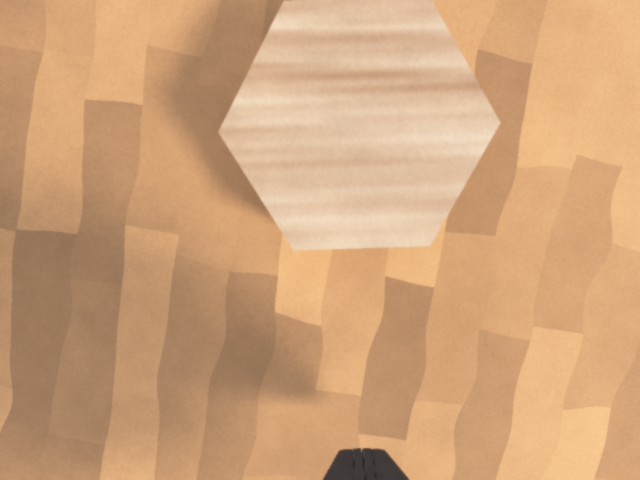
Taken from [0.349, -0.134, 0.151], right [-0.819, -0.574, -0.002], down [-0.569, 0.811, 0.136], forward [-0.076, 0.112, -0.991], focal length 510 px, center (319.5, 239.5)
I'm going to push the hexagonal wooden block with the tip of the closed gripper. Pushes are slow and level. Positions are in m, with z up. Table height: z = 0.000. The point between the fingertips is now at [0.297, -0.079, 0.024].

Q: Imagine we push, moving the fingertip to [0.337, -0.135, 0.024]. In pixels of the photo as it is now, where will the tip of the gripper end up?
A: [361, 196]

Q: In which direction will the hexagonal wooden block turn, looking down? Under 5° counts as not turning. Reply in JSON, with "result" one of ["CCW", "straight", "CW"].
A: {"result": "straight"}

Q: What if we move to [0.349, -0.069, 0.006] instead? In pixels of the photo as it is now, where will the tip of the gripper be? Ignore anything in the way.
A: [193, 352]
